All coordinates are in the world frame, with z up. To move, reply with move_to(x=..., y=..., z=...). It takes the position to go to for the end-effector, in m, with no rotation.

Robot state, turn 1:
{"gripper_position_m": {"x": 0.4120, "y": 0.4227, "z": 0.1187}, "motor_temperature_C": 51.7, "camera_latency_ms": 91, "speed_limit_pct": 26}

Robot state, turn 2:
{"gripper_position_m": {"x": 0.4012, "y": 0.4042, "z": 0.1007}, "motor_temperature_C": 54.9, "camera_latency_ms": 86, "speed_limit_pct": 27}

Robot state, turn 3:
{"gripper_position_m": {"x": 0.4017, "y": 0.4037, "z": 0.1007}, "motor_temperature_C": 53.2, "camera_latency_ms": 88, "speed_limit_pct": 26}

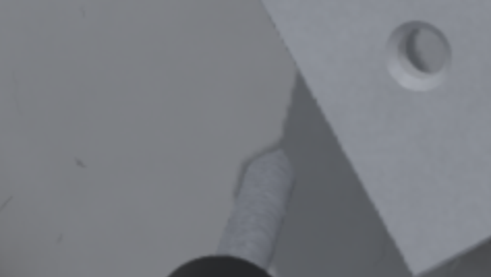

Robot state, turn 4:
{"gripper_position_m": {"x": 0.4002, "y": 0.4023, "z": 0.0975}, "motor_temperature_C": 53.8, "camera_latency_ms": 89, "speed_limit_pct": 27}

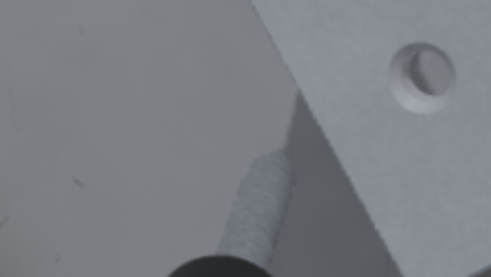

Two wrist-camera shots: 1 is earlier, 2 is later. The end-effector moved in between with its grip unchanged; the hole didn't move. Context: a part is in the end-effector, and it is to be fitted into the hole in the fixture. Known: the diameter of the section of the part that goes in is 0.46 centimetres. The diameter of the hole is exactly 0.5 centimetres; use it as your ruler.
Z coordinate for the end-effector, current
0.0975 m
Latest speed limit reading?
27%
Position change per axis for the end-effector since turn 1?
{"x": -0.0118, "y": -0.0204, "z": -0.0212}
